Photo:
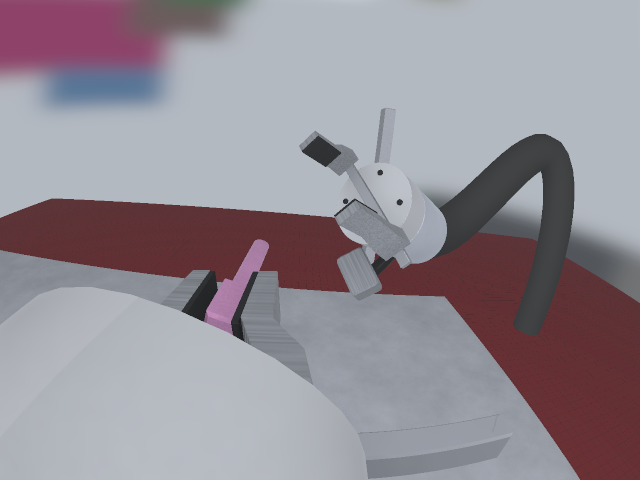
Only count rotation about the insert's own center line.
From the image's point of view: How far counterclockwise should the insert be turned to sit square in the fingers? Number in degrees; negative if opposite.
20
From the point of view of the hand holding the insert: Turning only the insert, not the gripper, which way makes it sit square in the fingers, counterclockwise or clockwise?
Counterclockwise
